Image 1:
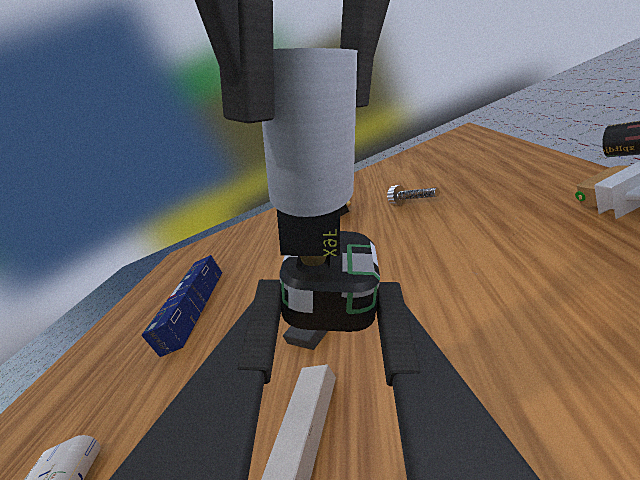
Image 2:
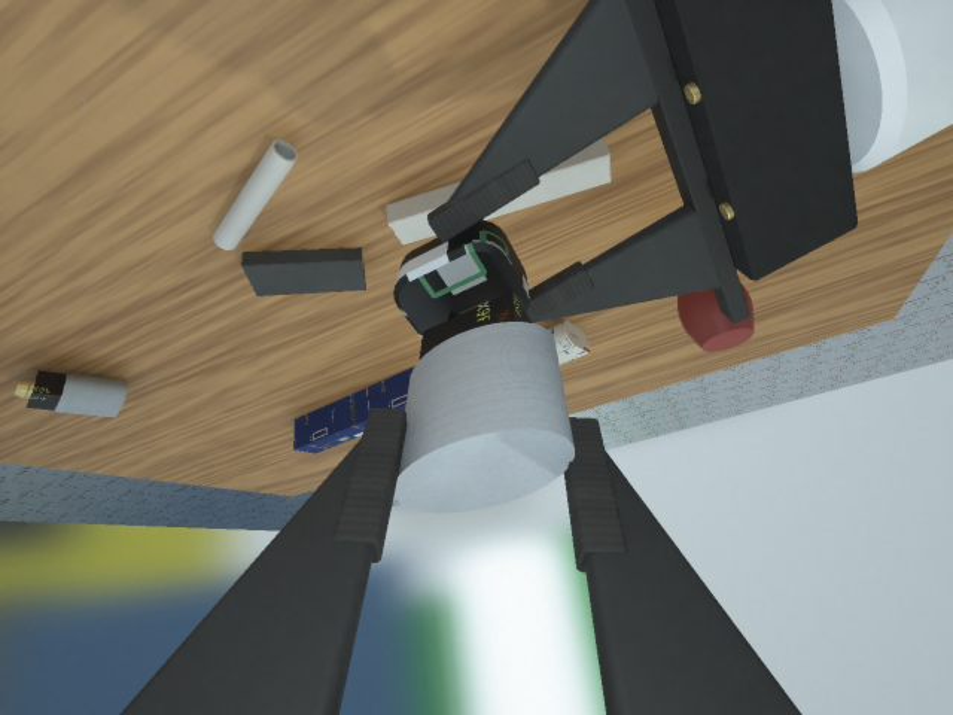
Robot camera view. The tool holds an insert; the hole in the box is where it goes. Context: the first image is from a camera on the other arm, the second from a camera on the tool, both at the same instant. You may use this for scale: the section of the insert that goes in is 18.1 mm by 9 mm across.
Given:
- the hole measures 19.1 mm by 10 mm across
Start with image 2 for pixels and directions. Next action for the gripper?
It's lined up and straight, so push it straight in.
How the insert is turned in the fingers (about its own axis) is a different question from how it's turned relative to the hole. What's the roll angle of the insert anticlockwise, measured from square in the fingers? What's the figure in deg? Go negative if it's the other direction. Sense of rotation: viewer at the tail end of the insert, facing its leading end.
31
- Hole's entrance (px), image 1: (314,257)
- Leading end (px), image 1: (314,253)
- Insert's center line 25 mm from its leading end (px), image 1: (311,175)
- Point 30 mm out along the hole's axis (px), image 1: (315,161)
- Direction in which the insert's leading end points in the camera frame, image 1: [0.01, 0.89, 0.46]
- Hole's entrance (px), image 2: (479,313)
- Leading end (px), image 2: (480,315)
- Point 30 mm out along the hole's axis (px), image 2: (476,383)
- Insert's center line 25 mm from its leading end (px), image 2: (480,375)
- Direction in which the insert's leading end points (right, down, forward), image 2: [-0.01, -0.65, 0.76]
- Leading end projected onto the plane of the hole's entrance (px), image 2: (480,312)
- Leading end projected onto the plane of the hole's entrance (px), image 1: (314,257)
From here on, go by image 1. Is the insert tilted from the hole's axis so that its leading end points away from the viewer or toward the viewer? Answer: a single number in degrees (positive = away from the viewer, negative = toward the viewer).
0
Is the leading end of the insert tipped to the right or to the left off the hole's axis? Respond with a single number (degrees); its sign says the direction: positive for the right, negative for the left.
2
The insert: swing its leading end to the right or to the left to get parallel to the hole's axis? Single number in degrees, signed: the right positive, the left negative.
-2
